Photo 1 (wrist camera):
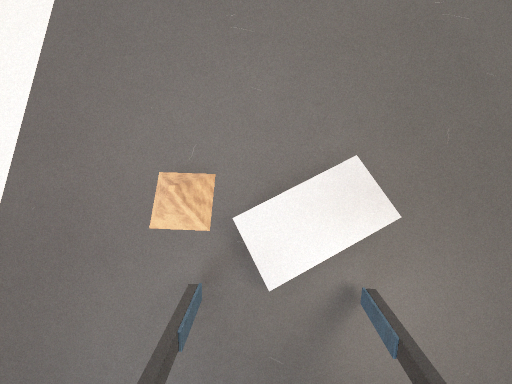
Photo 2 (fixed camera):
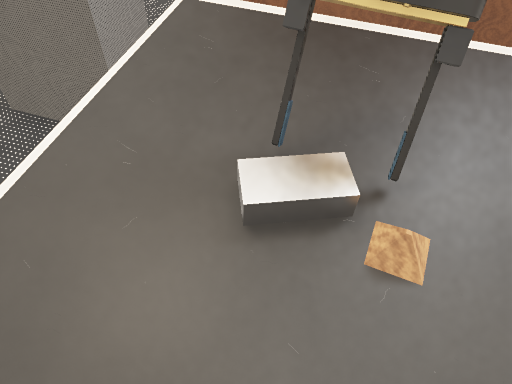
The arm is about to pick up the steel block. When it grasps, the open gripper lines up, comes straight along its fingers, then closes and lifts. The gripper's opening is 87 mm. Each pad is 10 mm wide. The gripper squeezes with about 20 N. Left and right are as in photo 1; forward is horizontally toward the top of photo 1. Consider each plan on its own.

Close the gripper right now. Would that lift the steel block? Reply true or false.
false

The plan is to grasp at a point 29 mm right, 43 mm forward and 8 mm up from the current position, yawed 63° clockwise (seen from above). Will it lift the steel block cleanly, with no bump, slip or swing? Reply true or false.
true

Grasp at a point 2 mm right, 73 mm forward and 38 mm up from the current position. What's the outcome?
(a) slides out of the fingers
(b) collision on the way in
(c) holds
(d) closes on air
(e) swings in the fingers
d

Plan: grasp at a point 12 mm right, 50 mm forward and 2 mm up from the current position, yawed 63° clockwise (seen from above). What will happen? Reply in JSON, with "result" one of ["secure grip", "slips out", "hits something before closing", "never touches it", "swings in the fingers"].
{"result": "secure grip"}

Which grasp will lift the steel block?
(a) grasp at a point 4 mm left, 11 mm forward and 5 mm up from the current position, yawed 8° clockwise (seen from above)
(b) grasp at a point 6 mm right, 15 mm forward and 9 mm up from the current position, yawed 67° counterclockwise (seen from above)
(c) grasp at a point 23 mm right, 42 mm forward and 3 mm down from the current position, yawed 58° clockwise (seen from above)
(c)

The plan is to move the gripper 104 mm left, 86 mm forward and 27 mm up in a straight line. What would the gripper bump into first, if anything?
The steel block

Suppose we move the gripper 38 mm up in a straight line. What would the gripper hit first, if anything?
Nothing

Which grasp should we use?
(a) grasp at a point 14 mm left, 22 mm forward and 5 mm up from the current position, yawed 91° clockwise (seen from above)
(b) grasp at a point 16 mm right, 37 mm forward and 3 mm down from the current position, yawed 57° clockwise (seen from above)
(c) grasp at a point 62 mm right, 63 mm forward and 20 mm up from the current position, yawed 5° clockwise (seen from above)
(b)

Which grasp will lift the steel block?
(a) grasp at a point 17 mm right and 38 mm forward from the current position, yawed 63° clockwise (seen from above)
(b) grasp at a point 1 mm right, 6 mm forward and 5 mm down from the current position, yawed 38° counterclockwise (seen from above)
(a)

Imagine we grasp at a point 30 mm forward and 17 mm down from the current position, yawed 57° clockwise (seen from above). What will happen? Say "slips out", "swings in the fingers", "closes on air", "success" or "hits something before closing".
hits something before closing
